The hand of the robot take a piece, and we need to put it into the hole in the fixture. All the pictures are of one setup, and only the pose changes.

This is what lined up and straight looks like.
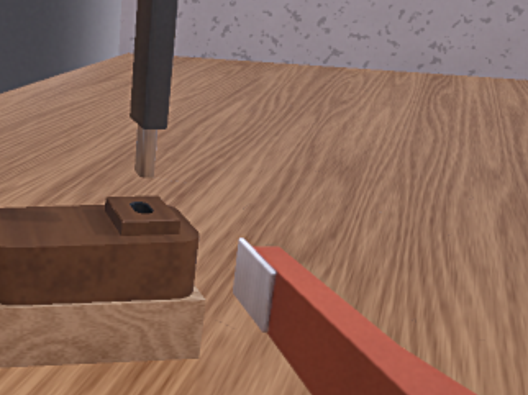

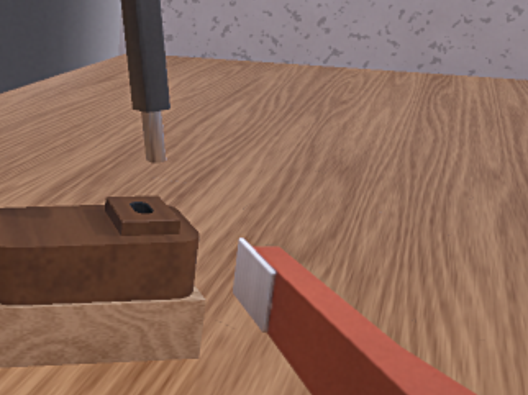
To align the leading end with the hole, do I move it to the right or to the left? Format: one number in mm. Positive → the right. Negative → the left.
-3.3
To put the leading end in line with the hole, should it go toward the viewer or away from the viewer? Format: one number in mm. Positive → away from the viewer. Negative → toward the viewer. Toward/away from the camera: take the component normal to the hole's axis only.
-3.4
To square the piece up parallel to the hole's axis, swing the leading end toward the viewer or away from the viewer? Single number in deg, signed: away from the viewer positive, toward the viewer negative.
5
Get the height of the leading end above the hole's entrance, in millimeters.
14.4 mm

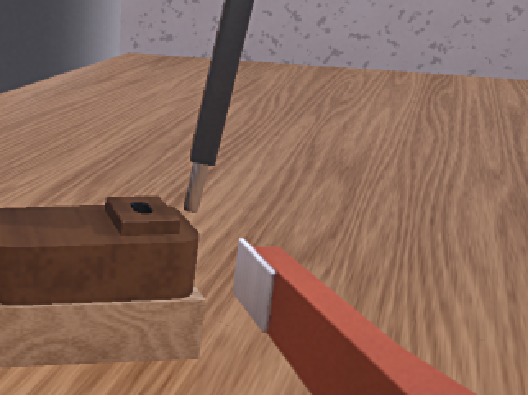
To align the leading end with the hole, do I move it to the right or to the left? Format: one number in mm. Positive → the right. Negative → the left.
-14.8
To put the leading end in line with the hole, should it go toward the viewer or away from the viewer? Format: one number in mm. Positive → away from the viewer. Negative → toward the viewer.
0.1
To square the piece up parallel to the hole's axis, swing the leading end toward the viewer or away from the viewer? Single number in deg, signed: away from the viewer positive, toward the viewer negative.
4
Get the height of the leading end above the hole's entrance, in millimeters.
0.9 mm

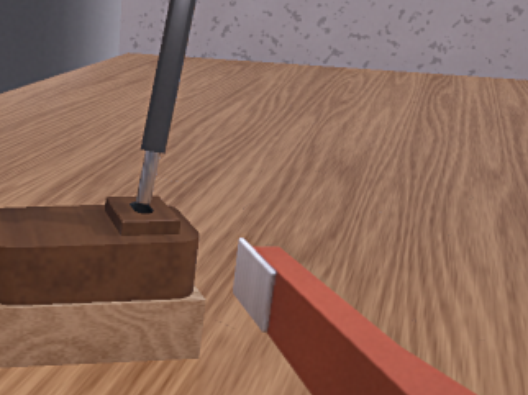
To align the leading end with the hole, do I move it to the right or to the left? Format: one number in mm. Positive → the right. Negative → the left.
-0.3
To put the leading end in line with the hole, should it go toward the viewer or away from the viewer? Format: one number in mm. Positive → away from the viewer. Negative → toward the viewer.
1.4
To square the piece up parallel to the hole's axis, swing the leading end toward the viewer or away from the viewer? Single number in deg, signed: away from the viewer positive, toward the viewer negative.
13
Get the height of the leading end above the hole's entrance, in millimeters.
2.3 mm

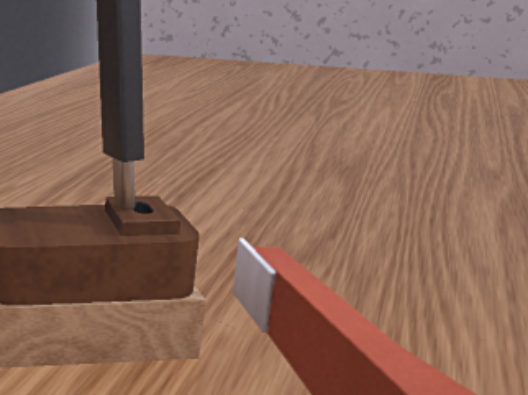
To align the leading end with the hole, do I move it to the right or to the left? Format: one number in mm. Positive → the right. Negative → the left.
5.2
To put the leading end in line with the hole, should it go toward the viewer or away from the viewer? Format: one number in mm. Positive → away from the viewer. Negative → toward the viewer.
1.2
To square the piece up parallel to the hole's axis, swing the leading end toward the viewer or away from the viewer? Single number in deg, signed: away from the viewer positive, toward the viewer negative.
3
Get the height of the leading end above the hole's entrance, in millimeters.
0.6 mm

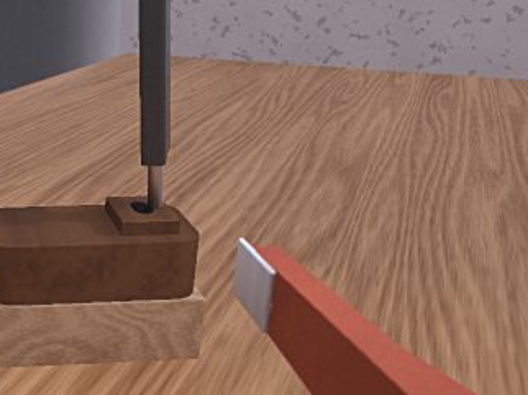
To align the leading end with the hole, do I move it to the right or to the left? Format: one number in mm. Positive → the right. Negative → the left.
-4.3
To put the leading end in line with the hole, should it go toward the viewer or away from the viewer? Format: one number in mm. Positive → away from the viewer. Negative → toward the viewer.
-2.4
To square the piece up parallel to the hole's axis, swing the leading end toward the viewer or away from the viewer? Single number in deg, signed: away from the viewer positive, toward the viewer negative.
-5
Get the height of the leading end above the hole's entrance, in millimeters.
0.9 mm
